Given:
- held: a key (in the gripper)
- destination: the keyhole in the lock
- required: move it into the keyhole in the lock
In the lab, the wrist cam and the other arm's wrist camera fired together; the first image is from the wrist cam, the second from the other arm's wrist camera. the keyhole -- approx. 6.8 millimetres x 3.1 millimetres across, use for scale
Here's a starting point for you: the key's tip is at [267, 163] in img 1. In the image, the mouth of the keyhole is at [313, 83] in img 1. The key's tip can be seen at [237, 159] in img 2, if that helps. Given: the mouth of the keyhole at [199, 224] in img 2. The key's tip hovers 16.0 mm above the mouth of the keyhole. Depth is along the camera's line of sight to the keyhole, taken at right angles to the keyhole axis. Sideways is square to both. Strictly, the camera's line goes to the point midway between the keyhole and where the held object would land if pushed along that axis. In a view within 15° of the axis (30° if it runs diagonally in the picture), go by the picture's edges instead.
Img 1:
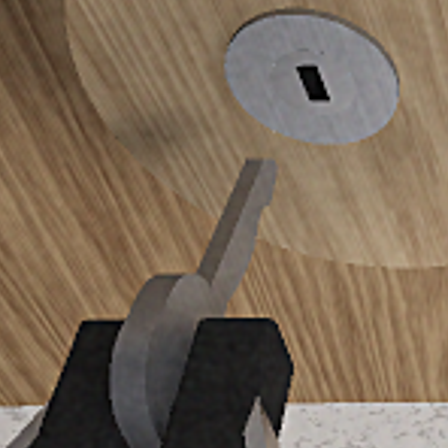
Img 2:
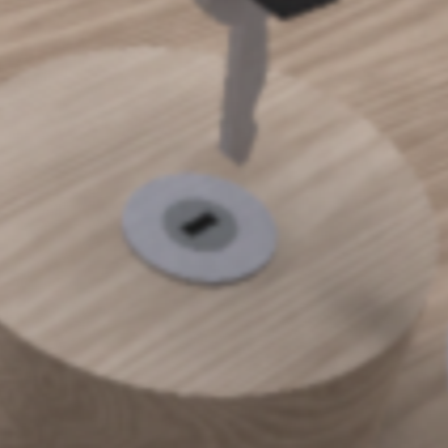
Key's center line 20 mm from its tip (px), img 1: [227, 259]
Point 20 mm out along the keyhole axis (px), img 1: [288, 178]
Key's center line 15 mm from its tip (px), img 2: [245, 84]
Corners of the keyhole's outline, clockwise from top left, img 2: [177, 228], [208, 210], [221, 221], [191, 239]
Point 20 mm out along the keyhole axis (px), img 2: [219, 126]
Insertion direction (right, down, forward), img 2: [-0.06, 0.74, 0.67]
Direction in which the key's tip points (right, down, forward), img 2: [0.04, 0.69, 0.73]
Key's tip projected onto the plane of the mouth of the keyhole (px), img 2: [220, 237]
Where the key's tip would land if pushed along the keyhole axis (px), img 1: [288, 89]

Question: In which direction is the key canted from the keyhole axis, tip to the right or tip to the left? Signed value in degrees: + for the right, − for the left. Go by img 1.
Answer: 4

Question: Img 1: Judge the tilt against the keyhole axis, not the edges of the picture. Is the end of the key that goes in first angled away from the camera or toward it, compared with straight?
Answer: away

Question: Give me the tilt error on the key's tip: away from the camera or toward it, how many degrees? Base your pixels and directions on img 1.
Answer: Away from the camera, 6°

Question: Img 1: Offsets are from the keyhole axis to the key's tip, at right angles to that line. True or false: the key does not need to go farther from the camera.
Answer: True

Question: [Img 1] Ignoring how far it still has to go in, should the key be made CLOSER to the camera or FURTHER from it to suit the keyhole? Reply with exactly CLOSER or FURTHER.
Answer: CLOSER

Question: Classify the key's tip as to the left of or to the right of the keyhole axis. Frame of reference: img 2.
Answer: Right

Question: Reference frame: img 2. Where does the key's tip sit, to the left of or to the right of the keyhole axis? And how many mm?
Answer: 3.6 mm right

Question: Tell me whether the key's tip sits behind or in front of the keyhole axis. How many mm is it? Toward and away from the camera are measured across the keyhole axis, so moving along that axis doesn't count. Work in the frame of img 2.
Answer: 1.8 mm in front
